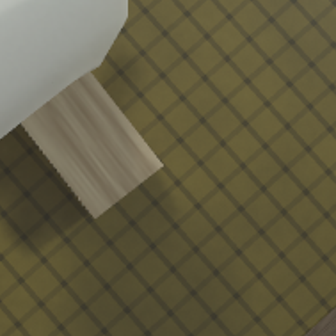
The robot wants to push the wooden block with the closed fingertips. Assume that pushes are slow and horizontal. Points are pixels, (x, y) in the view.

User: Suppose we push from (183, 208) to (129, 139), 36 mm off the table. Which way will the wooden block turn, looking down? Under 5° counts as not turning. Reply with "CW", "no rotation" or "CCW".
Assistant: CCW
